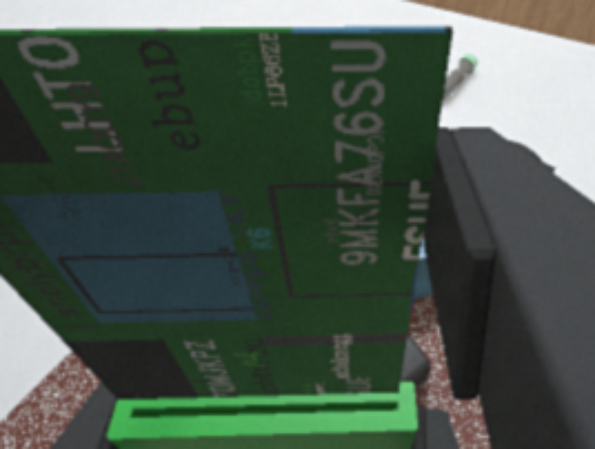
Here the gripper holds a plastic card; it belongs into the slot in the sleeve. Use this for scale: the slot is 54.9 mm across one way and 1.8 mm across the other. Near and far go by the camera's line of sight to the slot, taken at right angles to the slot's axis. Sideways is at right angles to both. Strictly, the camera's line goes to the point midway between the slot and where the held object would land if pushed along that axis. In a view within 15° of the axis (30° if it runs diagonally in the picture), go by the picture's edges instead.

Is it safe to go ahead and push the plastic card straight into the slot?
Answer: Yes. It's lined up and straight, so push it straight in.

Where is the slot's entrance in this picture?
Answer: (265, 409)

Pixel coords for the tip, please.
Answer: (260, 394)

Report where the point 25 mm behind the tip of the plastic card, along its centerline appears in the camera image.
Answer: (239, 341)

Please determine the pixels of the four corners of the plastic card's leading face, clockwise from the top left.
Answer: (127, 395), (391, 388), (391, 393), (126, 400)

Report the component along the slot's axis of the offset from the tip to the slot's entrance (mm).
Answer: 8.9

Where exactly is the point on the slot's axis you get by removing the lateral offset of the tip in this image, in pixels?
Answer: (260, 394)

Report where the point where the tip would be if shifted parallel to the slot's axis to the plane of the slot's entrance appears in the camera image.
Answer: (265, 409)

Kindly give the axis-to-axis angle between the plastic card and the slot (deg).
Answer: 0
